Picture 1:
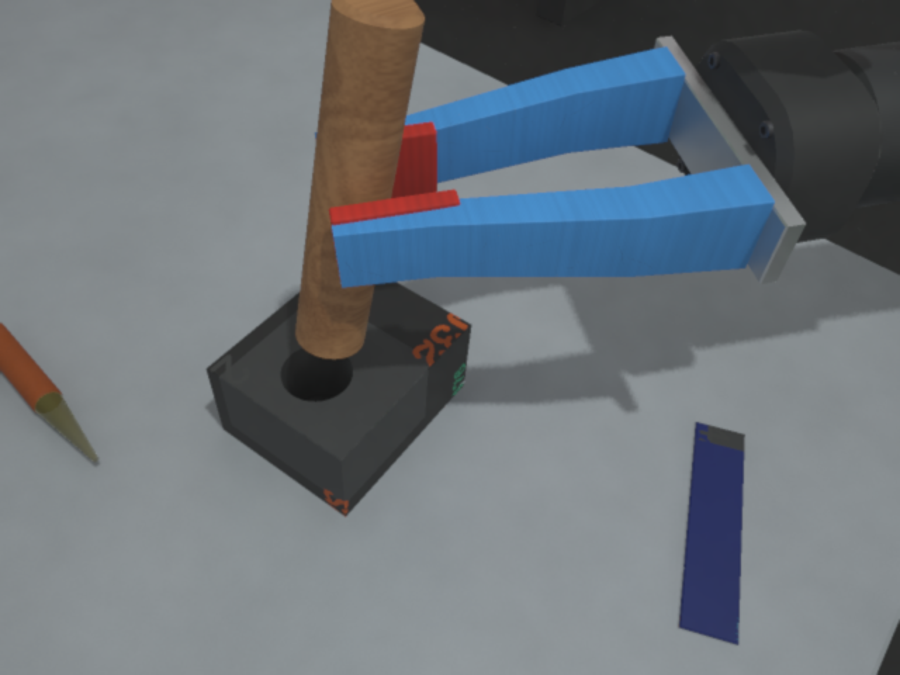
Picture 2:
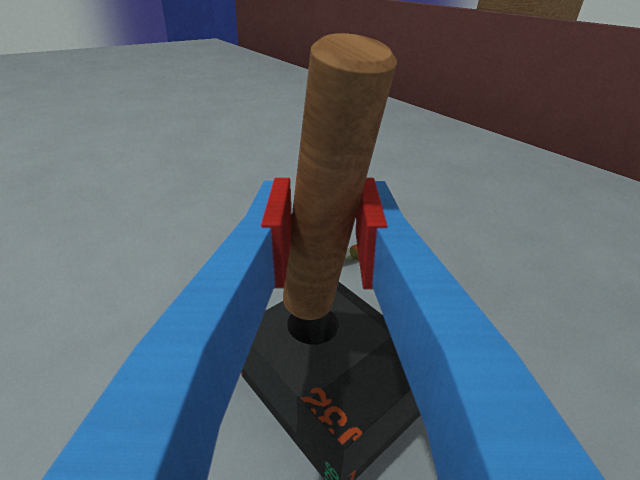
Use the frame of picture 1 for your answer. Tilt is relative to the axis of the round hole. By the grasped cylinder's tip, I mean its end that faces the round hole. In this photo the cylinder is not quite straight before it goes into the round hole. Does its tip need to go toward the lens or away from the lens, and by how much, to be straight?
Away from the lens, 6°
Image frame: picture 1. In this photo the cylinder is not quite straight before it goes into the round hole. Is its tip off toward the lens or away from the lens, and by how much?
Toward the lens, 6°
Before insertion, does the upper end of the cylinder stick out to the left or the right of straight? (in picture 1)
right
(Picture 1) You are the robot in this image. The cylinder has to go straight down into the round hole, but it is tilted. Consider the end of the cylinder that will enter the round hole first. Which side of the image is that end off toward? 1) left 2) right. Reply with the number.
1
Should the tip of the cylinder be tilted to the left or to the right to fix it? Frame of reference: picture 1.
The tip should be tilted to the right.
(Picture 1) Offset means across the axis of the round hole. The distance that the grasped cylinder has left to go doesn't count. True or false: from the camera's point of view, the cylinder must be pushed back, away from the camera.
True
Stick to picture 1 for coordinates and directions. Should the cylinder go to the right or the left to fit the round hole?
It should go to the left.
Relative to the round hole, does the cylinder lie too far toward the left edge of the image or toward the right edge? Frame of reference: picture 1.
It lies too far toward the right edge.
